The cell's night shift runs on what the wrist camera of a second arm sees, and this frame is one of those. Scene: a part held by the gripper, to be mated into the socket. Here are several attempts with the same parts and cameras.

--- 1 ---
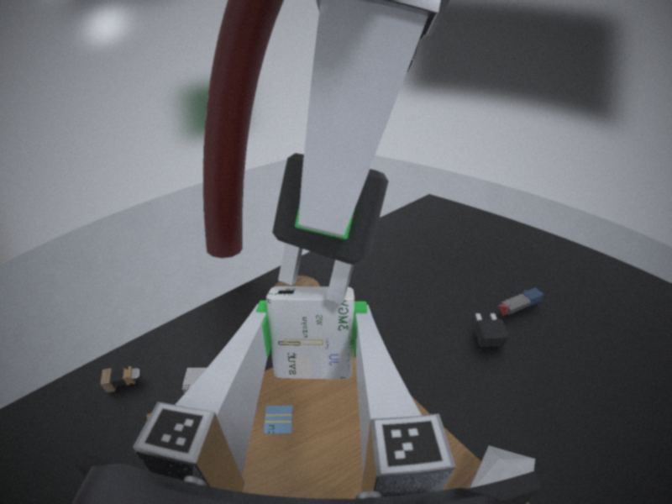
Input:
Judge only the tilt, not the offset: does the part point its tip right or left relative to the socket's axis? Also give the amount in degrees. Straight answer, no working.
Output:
left, 13°
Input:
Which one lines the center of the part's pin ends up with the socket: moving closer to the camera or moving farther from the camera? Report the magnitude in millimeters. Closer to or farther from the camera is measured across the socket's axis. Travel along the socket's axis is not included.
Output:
farther, 7 mm
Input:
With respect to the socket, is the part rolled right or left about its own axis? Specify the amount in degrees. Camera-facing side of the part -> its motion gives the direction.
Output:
left, 21°
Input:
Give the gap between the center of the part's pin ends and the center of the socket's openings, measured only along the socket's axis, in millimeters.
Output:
3 mm

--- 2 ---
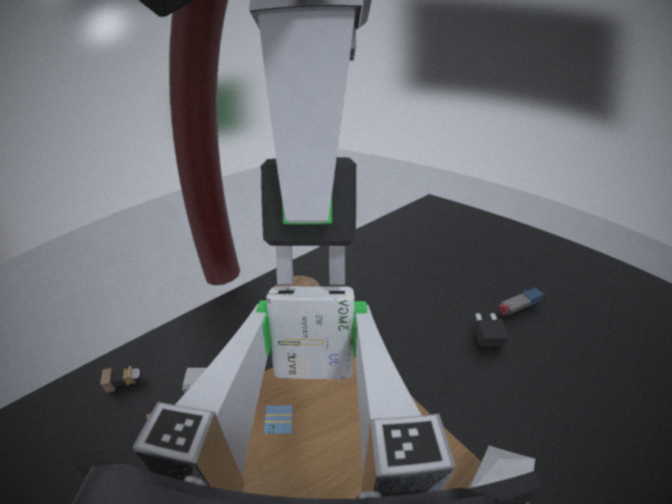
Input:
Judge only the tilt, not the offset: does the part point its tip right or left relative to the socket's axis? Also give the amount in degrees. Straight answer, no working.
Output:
0°
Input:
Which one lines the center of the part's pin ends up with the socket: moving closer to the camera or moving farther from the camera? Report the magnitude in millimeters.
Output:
0 mm
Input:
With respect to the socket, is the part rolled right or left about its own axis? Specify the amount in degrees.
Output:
0°
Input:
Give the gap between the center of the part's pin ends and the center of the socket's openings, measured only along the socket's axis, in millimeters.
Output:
4 mm

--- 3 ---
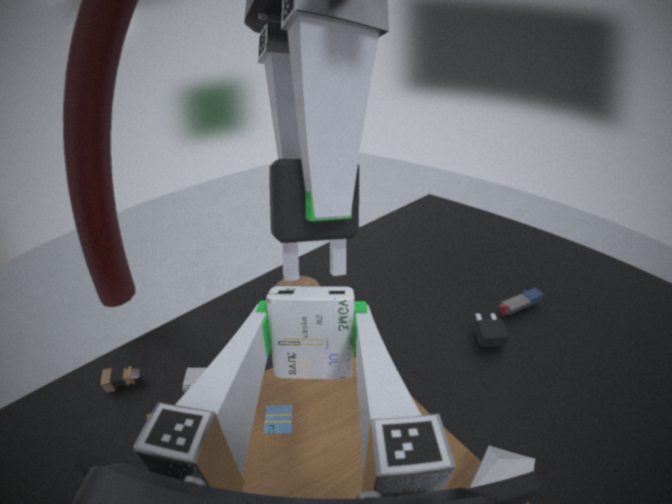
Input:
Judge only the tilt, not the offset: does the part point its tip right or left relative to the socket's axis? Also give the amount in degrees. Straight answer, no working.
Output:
0°
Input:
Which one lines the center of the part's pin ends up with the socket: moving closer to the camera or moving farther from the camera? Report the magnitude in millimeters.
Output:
closer, 9 mm
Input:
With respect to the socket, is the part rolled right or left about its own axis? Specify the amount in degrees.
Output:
right, 19°
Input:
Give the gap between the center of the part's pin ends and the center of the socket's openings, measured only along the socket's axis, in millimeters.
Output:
4 mm

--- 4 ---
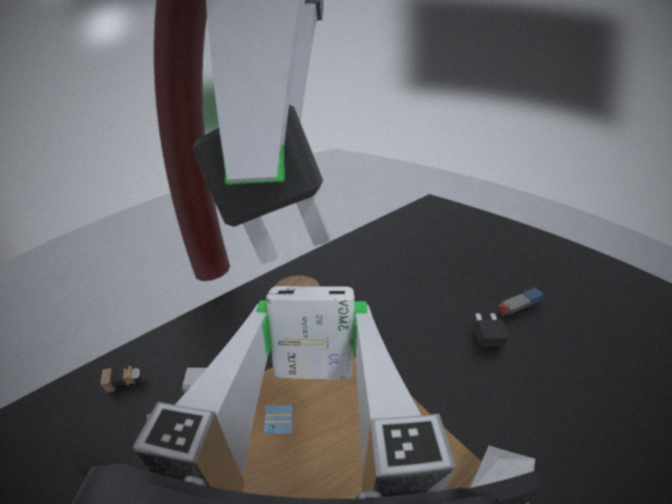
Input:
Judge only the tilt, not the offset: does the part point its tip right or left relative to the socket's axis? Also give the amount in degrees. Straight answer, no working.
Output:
right, 21°
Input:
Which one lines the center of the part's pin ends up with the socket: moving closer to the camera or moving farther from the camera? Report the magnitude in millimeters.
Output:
farther, 12 mm
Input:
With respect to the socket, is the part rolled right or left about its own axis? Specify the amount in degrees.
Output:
left, 6°
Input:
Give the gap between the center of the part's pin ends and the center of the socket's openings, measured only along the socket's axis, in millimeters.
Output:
21 mm

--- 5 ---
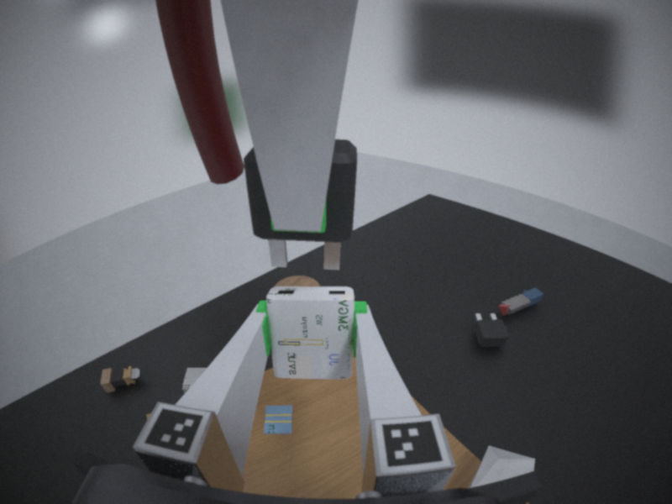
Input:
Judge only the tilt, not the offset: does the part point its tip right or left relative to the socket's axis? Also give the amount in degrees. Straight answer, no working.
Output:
right, 1°
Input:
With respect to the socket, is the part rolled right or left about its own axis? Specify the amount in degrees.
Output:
left, 2°
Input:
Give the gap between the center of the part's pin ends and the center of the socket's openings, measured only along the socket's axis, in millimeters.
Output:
12 mm

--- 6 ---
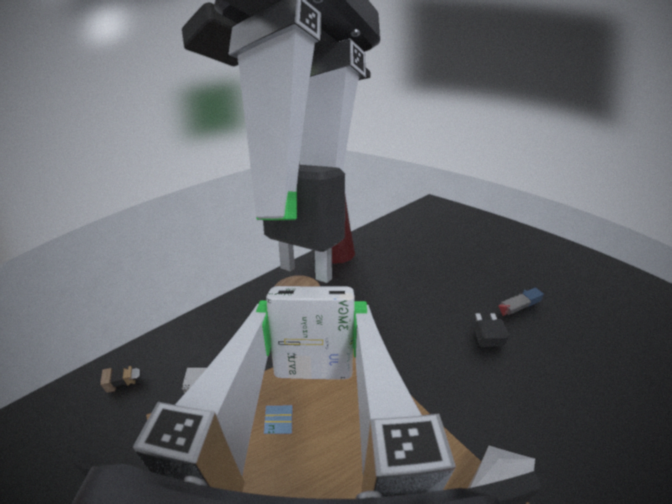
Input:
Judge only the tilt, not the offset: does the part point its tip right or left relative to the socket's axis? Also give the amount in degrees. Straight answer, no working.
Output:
right, 1°
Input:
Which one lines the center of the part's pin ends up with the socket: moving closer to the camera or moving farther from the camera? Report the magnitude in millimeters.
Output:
closer, 21 mm
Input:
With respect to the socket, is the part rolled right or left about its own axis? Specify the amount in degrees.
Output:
left, 31°
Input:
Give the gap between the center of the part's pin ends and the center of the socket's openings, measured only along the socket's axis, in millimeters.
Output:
2 mm

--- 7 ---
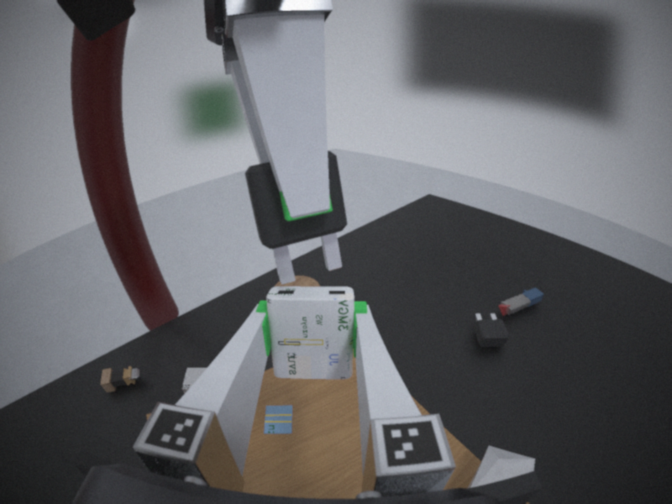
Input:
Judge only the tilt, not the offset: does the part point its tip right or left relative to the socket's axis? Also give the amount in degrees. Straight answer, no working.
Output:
right, 10°
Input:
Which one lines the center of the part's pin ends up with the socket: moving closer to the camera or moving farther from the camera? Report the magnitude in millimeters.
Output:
closer, 8 mm
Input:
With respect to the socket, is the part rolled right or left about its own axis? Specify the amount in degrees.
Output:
right, 20°
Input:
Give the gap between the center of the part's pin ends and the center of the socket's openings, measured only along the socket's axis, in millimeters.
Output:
5 mm

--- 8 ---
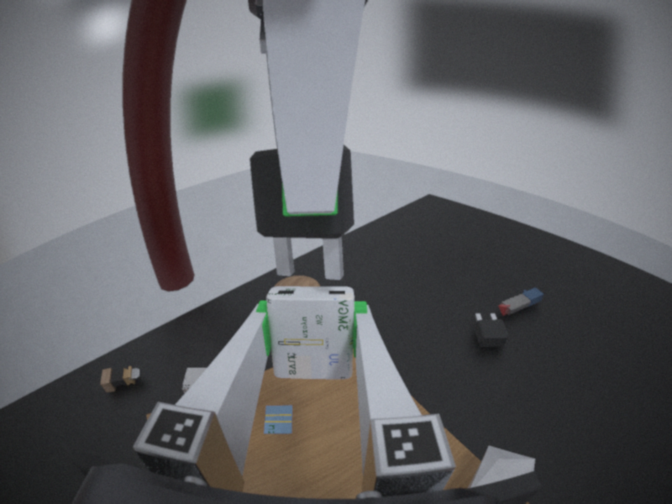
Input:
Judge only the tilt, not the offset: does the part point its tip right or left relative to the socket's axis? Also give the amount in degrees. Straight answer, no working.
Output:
right, 4°
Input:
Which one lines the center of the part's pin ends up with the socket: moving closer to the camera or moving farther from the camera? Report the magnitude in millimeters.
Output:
farther, 3 mm
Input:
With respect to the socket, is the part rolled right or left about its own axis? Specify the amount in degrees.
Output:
left, 19°
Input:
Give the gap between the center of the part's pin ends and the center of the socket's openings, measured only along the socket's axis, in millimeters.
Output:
8 mm
